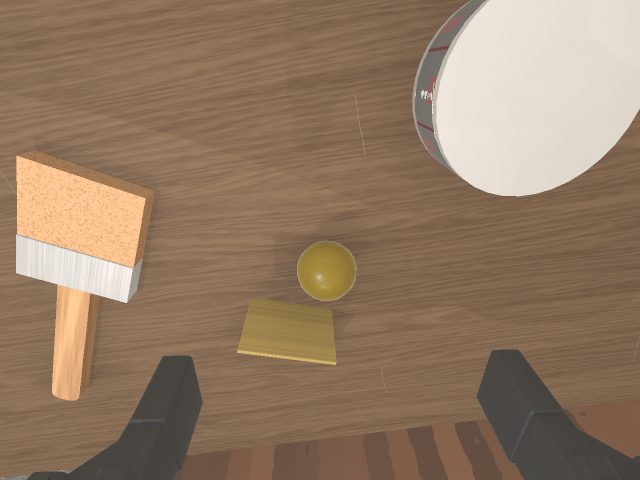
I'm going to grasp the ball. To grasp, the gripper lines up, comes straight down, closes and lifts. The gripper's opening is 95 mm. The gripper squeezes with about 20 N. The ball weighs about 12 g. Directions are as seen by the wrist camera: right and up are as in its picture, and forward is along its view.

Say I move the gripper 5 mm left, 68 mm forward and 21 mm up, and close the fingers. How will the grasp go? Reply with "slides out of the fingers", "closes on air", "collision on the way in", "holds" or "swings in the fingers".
slides out of the fingers

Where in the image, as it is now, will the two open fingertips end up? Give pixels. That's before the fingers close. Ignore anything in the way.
(236, 286) and (412, 284)

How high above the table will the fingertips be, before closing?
29 mm
